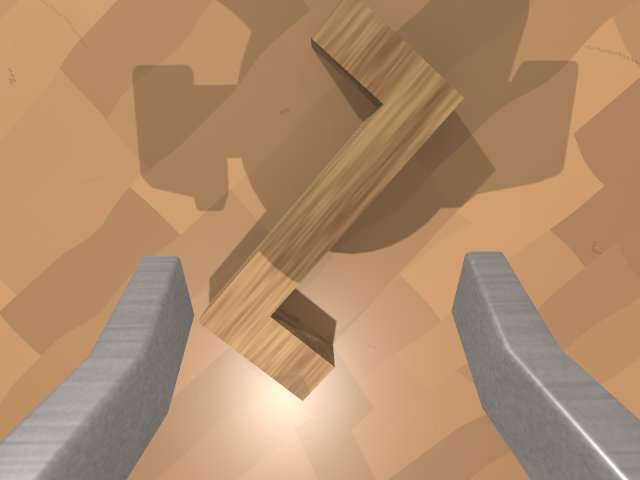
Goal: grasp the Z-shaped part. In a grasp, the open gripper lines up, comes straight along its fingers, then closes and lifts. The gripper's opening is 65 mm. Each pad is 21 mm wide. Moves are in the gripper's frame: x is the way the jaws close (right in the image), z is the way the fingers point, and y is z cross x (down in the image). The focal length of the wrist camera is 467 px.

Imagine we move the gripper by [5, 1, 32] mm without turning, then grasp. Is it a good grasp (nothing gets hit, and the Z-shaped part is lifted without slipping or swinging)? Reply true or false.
true
